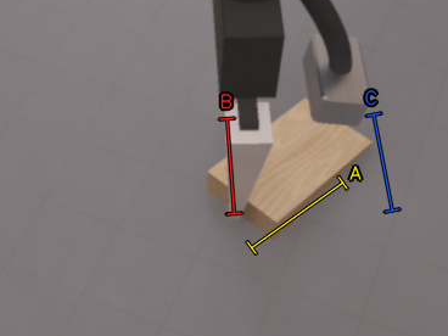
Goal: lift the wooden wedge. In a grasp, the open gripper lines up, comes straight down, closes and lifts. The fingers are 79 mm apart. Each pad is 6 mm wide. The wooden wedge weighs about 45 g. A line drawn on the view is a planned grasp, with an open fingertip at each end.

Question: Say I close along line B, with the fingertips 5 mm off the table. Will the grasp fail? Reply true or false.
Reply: true
